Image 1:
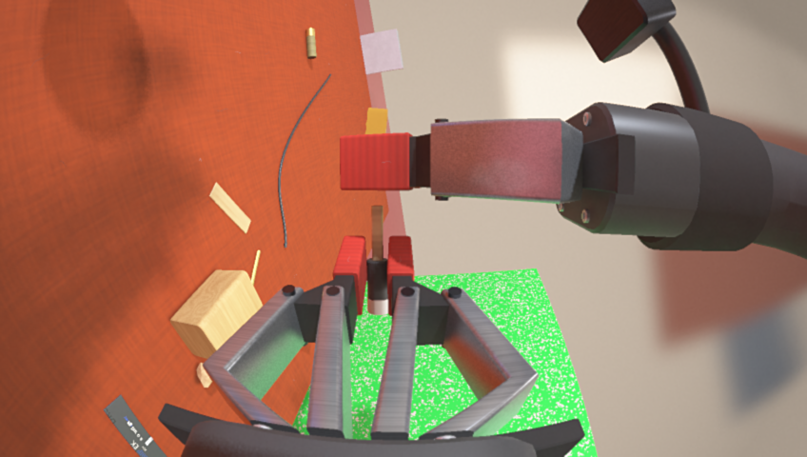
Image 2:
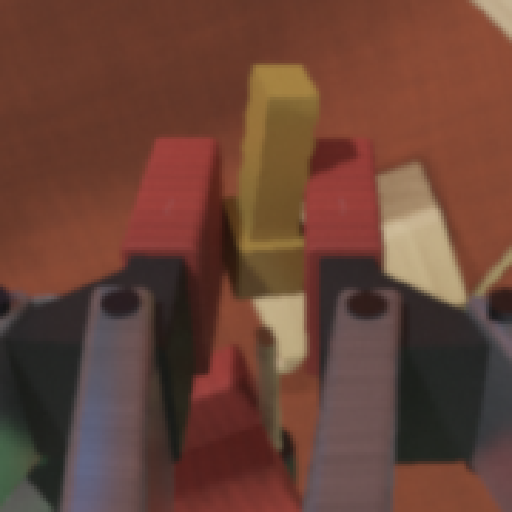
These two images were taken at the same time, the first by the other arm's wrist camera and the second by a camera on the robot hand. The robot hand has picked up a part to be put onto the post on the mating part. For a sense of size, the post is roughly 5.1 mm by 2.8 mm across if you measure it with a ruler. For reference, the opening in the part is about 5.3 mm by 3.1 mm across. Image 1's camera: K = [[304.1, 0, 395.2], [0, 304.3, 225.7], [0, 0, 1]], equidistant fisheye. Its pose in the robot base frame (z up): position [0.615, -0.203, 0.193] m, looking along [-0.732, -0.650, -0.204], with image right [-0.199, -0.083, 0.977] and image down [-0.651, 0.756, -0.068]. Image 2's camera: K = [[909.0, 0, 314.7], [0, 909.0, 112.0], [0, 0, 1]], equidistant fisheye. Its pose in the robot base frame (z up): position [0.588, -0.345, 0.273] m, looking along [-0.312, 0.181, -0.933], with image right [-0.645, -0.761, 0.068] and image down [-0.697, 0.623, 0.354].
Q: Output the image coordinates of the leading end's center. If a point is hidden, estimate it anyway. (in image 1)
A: (371,180)

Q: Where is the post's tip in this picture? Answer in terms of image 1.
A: (377,205)

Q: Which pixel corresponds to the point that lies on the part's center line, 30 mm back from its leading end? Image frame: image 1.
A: (377,114)

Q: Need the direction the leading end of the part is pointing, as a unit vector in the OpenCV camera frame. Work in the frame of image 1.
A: [-0.09, 1.00, 0.04]

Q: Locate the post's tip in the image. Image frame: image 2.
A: (265,336)

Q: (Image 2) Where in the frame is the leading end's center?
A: (259,270)

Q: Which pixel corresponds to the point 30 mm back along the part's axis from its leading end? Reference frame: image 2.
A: (284,91)

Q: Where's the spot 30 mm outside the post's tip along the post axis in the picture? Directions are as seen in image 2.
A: (258,165)

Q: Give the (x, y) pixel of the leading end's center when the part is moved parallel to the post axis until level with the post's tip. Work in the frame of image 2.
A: (262,326)

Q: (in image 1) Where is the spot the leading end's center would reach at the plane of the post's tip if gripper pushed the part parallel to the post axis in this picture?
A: (371,205)

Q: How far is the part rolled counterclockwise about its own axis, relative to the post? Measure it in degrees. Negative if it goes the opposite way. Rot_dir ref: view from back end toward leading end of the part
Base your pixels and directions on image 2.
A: +1.6

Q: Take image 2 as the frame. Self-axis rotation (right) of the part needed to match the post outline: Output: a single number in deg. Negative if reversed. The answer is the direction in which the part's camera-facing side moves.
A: -1.6

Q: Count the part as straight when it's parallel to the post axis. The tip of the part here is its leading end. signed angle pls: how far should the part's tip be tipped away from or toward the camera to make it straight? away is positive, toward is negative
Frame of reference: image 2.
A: -3.5°

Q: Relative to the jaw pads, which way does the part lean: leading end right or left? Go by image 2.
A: left

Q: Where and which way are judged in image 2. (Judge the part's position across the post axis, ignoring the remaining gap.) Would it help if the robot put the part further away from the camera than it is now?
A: No

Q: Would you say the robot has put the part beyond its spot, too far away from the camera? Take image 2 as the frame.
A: Yes

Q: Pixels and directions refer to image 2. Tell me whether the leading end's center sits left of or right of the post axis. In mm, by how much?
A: 0 mm

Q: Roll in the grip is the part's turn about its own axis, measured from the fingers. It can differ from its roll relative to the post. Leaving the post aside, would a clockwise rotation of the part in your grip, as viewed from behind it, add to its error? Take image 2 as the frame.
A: No

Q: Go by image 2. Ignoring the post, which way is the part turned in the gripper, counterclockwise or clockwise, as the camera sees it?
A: It's turned counterclockwise in the gripper.
